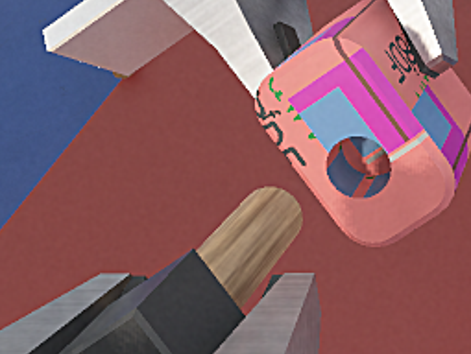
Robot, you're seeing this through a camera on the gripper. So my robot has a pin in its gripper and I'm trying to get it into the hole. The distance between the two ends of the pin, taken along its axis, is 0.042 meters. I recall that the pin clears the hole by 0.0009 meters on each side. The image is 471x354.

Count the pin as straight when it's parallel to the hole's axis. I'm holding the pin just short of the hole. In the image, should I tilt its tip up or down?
Up

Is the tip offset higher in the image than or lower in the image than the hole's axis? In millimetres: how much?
higher, 0.9 mm

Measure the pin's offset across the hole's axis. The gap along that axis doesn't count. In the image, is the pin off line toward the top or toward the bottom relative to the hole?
Toward the top

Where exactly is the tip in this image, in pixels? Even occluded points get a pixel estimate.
(271, 216)

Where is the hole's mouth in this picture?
(358, 167)

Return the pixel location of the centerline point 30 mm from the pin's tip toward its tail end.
(177, 328)

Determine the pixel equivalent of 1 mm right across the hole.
6.3

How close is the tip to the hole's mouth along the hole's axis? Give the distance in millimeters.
20.1 mm

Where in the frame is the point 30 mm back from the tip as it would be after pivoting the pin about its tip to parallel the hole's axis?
(178, 335)

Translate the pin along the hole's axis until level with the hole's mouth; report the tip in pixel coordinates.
(314, 161)

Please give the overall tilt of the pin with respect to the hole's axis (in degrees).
2 degrees
